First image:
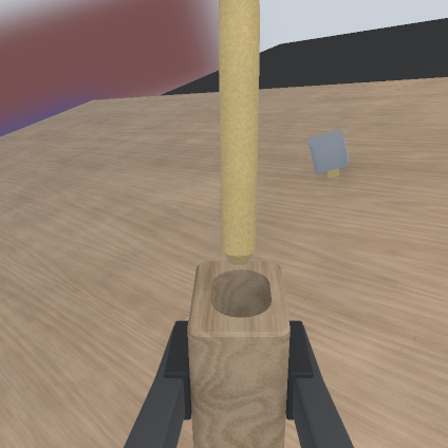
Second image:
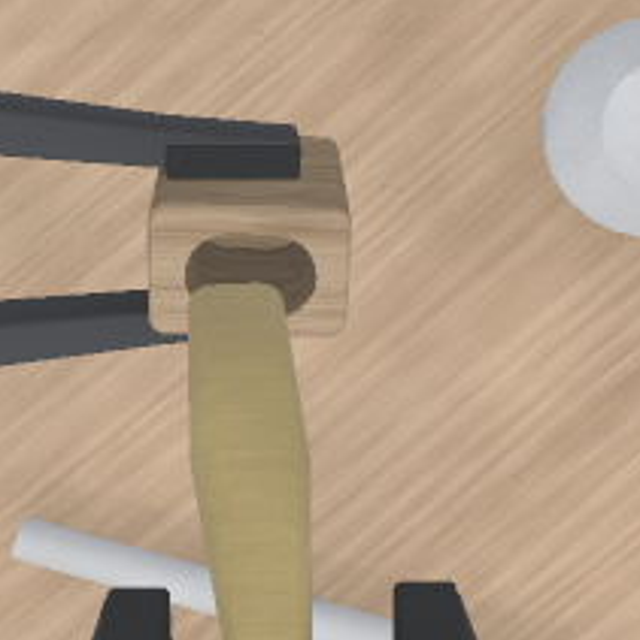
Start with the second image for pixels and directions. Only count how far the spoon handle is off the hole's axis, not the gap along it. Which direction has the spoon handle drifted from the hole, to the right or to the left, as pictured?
It has drifted to the left.
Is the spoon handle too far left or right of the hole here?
left
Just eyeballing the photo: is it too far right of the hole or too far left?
It's too far left.
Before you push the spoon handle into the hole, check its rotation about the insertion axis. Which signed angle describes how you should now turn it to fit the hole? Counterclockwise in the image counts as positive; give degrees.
-2.8°
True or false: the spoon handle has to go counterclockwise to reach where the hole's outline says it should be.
False.
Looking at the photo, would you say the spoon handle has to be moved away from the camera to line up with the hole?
Yes
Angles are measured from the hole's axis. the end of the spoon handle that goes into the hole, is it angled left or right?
left
